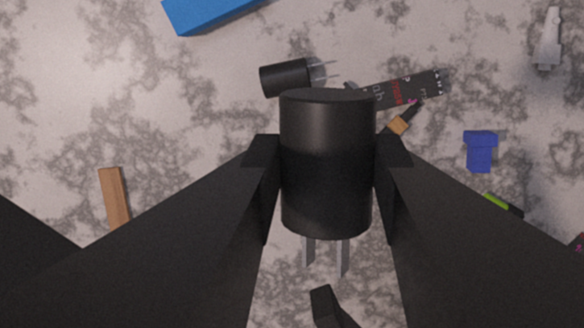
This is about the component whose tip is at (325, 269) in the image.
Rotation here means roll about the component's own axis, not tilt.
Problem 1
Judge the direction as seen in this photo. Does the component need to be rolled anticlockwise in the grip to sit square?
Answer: Yes
